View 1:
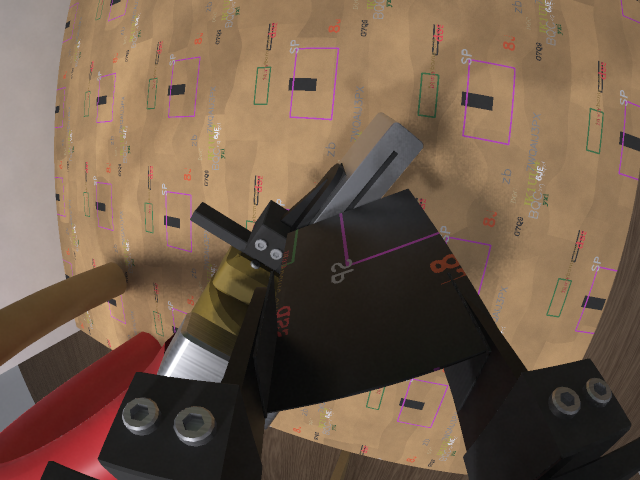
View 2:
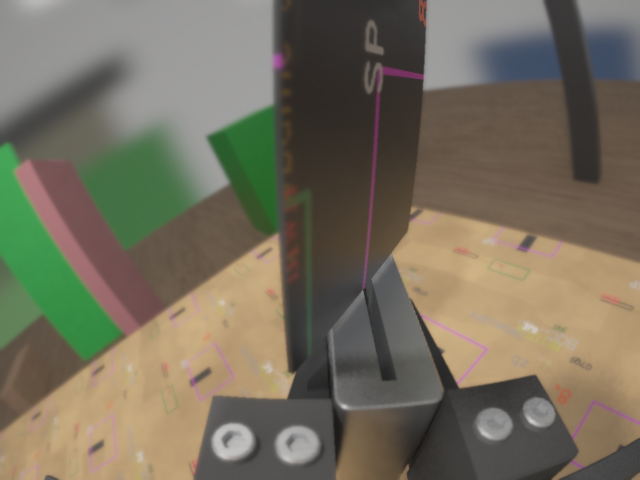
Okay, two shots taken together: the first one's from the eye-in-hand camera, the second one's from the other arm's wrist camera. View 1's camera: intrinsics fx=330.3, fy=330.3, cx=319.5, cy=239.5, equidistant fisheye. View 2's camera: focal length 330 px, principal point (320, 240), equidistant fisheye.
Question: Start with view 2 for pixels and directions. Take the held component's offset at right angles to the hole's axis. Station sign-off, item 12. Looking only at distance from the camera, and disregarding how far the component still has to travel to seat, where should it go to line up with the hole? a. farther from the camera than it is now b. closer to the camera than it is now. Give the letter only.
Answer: a

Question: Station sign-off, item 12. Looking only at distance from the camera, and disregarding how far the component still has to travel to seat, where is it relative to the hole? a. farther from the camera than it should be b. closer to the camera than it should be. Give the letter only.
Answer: b

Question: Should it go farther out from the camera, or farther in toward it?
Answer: Farther out from the camera, 4 mm.

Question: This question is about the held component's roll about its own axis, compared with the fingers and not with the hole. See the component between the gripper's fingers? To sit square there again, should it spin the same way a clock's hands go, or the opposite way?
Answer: It should spin the same way as a clock's hands, by 24°.

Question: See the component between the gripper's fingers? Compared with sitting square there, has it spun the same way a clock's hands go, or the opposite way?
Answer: It has spun the opposite way to a clock's hands, by 24°.

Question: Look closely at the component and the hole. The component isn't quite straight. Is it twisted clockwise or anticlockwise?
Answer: clockwise

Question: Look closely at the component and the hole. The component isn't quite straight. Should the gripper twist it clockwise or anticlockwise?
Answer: anticlockwise

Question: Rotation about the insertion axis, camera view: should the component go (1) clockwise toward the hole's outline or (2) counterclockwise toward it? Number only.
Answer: 2
